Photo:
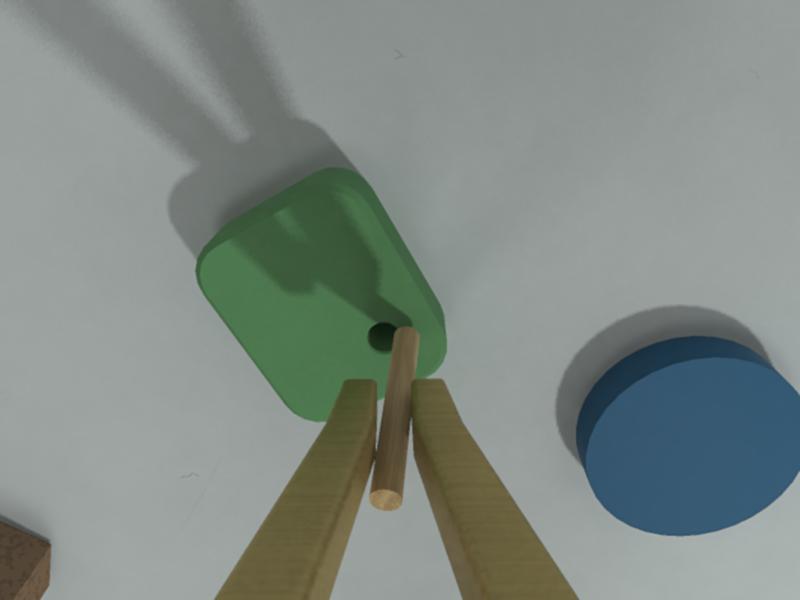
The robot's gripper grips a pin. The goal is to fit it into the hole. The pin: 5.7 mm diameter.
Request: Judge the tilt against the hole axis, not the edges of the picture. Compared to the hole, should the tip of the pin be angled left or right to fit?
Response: Left.
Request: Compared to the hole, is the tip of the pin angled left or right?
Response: Right.
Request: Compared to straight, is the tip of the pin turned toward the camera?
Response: Yes
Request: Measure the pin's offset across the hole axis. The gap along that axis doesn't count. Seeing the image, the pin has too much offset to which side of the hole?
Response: The right
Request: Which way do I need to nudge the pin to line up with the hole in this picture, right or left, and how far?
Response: Left, 5.3 mm
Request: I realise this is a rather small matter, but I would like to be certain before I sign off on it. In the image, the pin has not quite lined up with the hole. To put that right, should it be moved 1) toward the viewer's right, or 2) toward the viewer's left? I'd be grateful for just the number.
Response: 2
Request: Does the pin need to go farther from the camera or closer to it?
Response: Farther from the camera, by 1.9 mm.
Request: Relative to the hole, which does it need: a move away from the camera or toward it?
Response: away
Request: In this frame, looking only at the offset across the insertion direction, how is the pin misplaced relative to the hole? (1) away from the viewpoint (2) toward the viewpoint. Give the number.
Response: 2
